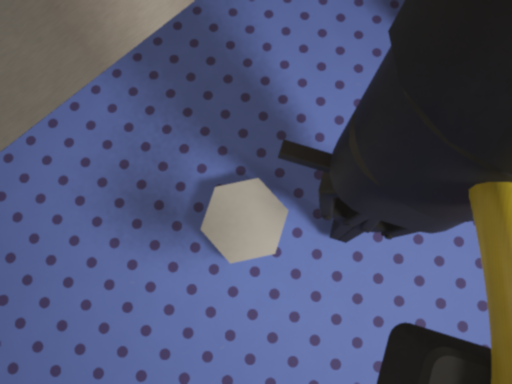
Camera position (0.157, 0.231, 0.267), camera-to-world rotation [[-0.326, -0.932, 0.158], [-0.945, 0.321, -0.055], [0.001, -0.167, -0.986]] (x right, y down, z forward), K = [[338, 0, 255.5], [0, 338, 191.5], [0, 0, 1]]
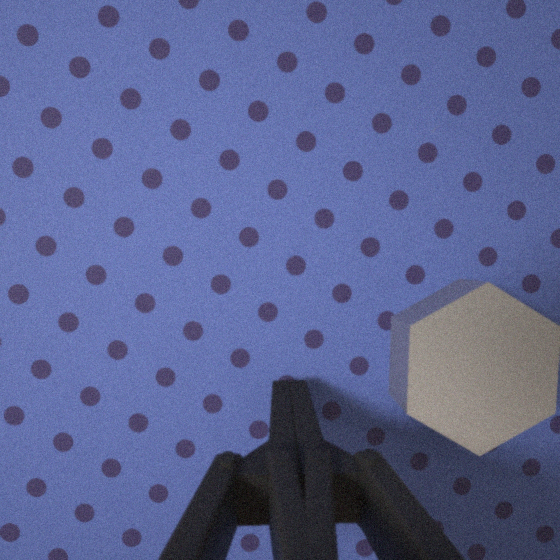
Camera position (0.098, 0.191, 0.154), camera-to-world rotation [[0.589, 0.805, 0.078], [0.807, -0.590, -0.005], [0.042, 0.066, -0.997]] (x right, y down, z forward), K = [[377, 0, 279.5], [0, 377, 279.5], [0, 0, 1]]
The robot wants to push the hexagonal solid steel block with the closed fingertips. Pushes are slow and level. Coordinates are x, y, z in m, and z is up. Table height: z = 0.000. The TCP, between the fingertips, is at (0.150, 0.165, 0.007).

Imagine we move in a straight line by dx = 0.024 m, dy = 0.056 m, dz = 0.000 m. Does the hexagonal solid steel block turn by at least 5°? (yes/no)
no

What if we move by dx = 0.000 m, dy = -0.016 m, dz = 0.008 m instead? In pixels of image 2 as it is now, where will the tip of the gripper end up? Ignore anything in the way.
(257, 431)
